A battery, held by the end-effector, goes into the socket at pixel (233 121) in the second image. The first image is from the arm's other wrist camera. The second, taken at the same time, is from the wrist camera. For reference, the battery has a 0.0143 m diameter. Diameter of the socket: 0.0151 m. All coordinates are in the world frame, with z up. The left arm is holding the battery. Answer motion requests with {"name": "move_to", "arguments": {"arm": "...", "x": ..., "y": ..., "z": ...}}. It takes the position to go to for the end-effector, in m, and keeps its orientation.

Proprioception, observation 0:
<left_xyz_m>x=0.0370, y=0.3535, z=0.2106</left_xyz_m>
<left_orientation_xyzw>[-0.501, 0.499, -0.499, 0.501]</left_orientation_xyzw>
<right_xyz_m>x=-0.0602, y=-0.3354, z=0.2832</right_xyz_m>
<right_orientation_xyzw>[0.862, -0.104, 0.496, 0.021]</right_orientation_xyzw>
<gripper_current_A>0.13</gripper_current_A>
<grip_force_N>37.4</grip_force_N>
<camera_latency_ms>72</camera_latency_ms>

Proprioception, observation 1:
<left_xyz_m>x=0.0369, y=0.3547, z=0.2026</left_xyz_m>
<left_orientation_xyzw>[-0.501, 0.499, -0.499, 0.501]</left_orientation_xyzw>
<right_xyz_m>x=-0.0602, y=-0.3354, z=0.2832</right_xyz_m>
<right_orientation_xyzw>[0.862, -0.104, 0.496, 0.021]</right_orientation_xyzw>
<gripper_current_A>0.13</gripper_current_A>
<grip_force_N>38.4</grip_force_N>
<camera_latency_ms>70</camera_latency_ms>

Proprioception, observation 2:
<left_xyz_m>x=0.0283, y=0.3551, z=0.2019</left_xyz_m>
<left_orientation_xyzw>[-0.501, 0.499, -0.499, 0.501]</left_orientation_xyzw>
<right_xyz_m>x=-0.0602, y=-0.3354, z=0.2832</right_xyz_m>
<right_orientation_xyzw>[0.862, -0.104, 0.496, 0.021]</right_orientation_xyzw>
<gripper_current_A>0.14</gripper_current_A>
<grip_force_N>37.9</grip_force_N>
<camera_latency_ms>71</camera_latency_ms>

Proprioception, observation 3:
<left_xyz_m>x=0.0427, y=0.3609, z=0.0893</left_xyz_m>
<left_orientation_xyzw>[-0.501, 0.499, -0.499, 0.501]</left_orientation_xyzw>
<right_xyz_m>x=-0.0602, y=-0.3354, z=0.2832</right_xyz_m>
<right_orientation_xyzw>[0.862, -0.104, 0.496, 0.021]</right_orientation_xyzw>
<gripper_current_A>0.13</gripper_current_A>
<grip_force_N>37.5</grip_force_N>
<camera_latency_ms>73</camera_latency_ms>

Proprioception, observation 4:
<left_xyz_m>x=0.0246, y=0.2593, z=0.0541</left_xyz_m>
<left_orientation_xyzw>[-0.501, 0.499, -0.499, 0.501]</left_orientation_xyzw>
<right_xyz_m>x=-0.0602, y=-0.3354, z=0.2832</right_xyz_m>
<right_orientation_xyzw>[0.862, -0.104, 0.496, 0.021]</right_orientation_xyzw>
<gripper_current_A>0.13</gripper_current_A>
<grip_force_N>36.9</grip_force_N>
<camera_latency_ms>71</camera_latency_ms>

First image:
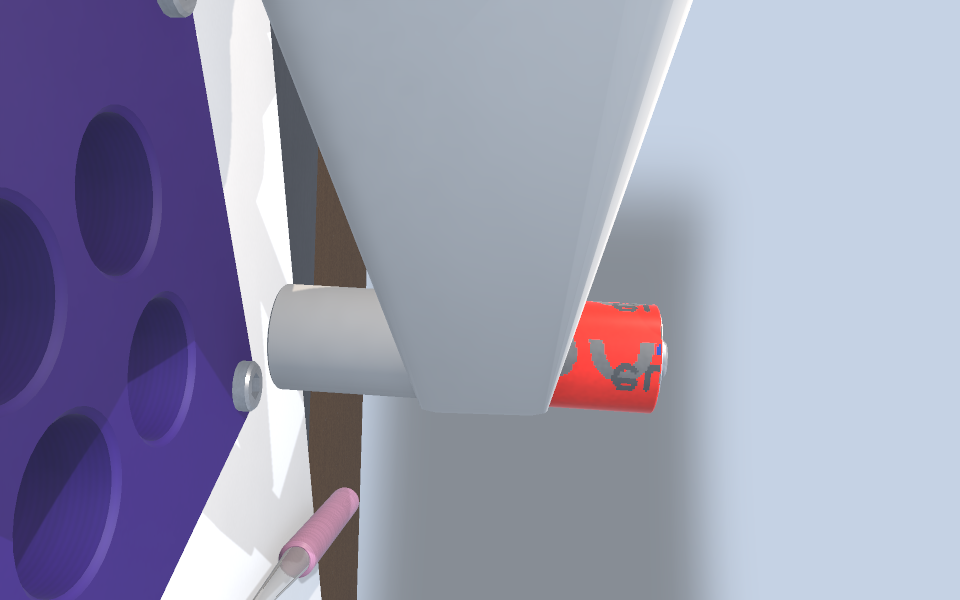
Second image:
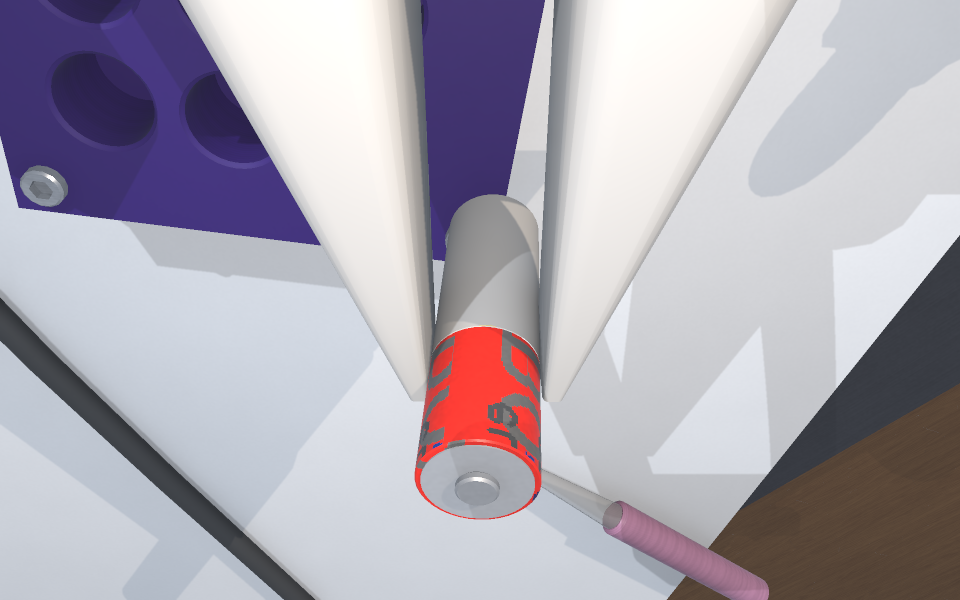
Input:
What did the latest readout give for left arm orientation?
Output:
[-0.501, 0.499, -0.499, 0.501]
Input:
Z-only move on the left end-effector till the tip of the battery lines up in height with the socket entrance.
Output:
{"name": "move_to", "arguments": {"arm": "left", "x": 0.0246, "y": 0.2593, "z": 0.0487}}
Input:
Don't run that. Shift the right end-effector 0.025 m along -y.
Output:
{"name": "move_to", "arguments": {"arm": "right", "x": -0.0602, "y": -0.3604, "z": 0.2832}}
